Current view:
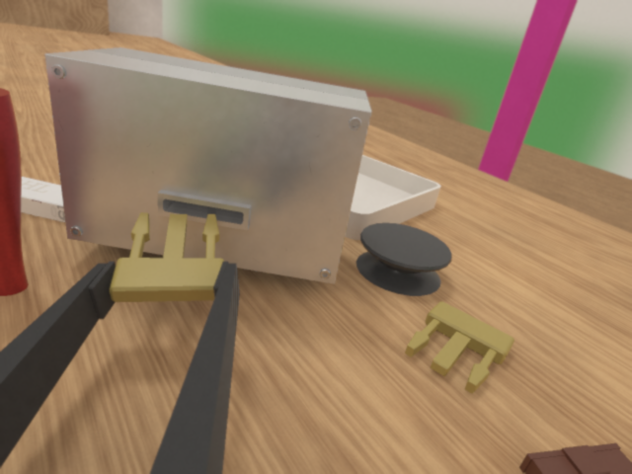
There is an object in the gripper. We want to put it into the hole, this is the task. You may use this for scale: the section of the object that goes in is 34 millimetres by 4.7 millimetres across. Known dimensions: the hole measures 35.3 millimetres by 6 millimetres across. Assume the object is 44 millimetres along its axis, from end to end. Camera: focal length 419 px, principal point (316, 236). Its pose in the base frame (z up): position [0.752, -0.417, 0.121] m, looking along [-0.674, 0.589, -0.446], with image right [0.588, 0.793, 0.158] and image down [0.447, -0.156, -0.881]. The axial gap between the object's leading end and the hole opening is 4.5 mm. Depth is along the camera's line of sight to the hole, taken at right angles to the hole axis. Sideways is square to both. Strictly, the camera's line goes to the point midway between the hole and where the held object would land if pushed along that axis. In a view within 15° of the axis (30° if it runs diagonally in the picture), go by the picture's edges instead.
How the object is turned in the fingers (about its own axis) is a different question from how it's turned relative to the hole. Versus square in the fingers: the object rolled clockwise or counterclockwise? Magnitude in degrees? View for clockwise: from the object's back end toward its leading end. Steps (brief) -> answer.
Across its leading end, its midline runs from (140, 216) to (215, 218)
Square in the fingers, that would run from (141, 221) to (215, 214)
So it's rolled about 9° clockwise
Answer: 9° clockwise
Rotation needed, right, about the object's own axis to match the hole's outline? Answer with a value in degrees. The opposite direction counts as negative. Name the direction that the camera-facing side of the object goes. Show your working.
Across its leading end, its midline runs from (140, 216) to (215, 218)
Matched to the hole, that would run from (140, 216) to (215, 219)
So it's rolled about 1° left
Answer: 1
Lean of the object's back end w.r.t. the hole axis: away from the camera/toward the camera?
away
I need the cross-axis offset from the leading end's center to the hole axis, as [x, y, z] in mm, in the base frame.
[5.8, 6.9, 2.6]
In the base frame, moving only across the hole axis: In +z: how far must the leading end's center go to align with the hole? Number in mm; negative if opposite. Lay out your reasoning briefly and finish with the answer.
Move right ≈ 6.2 mm, along [0.54, 0.64, -0.54]
Move away from the camera ≈ -7.1 mm, along [-0.35, -0.41, -0.84]
z: 6.2 × -0.54 + -7.1 × -0.84 = 2.6 mm
Answer: 2.6
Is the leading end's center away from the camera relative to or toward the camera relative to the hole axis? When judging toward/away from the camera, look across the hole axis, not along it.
away
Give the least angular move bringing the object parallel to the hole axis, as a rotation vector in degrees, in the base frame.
[-8, -10, -15]
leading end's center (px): (178, 217)
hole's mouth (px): (203, 211)
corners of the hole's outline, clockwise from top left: (162, 198), (243, 212), (242, 224), (163, 211)
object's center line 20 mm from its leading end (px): (174, 249)
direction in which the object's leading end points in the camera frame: [-0.16, -0.65, 0.74]
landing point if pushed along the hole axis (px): (182, 213)
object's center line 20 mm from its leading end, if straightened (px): (160, 238)
